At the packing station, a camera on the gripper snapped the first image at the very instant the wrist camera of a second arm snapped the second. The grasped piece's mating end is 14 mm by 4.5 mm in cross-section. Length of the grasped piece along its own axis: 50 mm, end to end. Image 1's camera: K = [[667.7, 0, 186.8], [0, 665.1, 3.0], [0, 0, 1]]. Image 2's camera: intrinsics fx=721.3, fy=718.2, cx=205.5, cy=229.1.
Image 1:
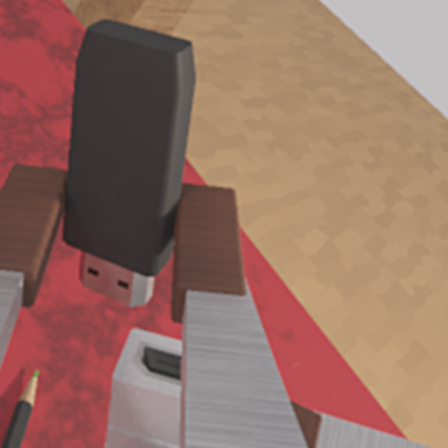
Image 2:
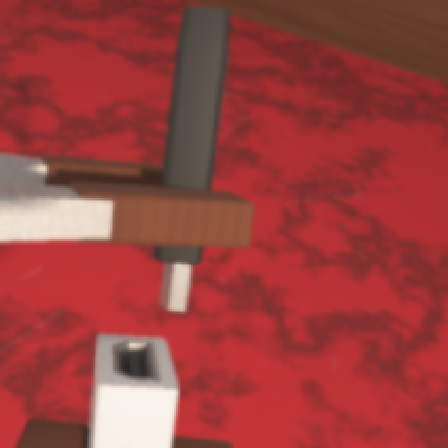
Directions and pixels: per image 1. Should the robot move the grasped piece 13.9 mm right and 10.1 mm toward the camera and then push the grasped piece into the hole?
Not yet. Turn the grasped piece 10° counterclockwise, as seen from its back end. Then make that move, and guide it straight in.
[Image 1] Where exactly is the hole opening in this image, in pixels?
(181, 368)
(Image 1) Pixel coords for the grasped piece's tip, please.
(112, 290)
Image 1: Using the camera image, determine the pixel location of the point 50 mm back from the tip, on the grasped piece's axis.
(139, 36)
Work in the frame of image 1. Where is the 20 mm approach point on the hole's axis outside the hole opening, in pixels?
(195, 272)
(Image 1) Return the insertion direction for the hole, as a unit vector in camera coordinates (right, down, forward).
[-0.12, 0.95, 0.29]
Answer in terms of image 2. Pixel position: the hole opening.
(135, 359)
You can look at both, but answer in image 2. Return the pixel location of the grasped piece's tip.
(174, 299)
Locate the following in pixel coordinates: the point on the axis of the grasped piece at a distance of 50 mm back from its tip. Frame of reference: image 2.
(208, 14)
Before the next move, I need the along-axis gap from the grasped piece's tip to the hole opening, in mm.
5.7 mm
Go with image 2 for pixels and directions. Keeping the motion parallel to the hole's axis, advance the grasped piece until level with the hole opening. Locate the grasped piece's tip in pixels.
(171, 329)
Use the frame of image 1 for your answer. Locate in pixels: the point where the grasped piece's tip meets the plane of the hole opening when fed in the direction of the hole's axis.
(109, 314)
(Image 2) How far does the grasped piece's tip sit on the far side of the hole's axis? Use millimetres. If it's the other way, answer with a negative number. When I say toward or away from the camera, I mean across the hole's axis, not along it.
16.3
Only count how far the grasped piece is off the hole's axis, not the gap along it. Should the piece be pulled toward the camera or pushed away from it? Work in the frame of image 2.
pulled
